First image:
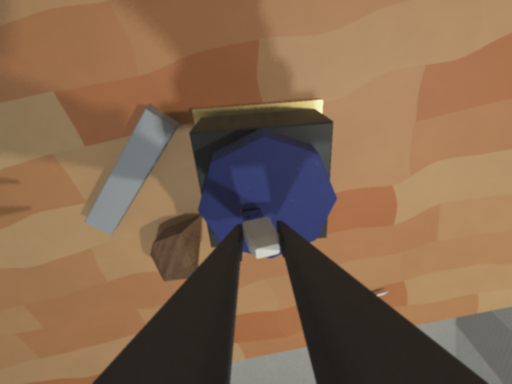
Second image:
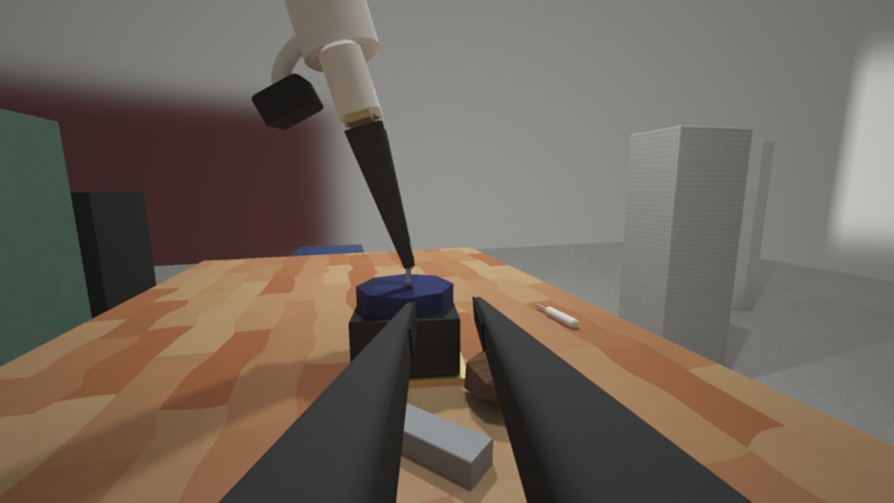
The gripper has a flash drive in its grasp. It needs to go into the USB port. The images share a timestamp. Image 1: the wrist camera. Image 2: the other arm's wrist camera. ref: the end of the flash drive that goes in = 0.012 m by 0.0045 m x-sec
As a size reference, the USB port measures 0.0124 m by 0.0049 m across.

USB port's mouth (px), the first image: (250,211)
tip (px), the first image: (251,213)
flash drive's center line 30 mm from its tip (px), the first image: (264,244)
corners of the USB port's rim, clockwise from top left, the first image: (240,209), (260,207), (261,214), (241,215)
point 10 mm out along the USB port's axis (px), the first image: (251,220)
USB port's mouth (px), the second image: (409,287)
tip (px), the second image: (408,283)
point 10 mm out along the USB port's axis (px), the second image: (409,275)
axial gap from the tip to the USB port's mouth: 3.8 mm
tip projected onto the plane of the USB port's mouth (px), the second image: (408,287)
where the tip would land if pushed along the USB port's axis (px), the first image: (250,210)
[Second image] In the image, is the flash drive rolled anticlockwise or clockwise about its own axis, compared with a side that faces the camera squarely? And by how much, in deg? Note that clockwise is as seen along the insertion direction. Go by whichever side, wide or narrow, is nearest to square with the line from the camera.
Unclear from this view: somewhere between 6 deg clockwise and 28 deg anticlockwise. A closer look or another angle would help.
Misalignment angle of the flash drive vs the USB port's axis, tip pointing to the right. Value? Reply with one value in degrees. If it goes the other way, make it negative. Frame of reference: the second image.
-2
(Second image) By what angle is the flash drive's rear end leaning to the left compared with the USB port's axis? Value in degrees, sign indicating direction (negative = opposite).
-2
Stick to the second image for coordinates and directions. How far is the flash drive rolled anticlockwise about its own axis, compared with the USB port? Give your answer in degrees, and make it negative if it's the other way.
0
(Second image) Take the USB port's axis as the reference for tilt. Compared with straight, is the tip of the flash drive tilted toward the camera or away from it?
The tip is tilted 12° toward the camera.
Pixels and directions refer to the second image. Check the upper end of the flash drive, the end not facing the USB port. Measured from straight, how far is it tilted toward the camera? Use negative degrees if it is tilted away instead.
-12°
